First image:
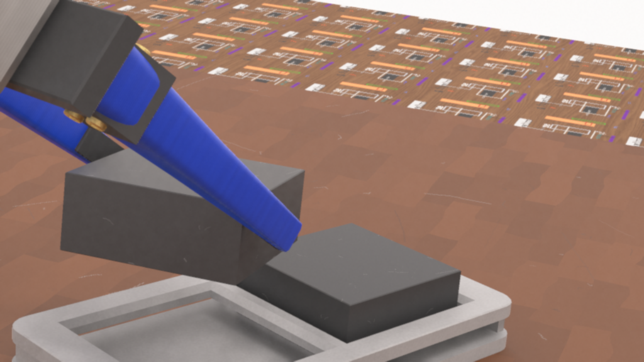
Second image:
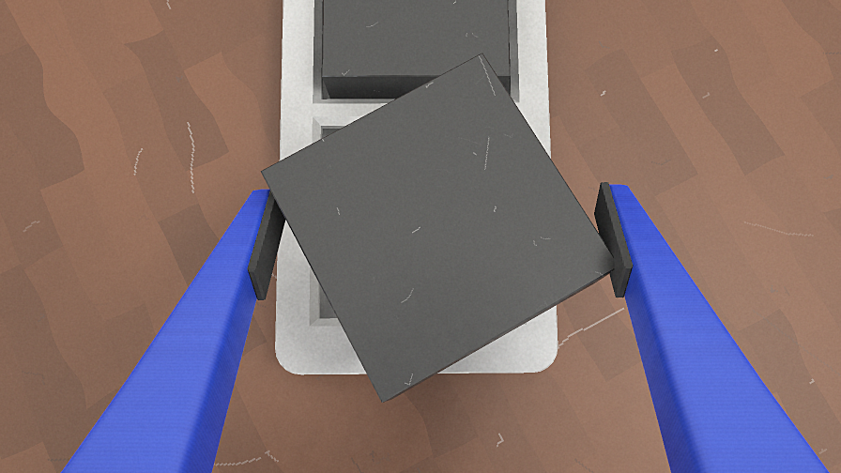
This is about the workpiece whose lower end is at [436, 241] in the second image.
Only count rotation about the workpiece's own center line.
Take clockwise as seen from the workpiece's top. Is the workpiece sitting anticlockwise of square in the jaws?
yes

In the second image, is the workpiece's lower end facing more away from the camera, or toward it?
away
